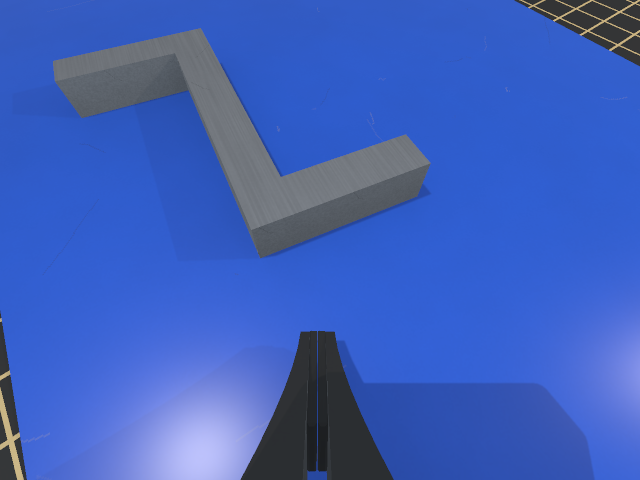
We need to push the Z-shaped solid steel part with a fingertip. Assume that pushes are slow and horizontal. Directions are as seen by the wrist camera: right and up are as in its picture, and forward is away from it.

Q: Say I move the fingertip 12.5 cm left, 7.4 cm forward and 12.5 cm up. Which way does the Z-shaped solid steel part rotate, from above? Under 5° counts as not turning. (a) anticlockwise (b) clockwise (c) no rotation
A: b

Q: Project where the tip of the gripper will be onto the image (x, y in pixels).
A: (66, 46)

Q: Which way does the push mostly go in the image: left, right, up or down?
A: up
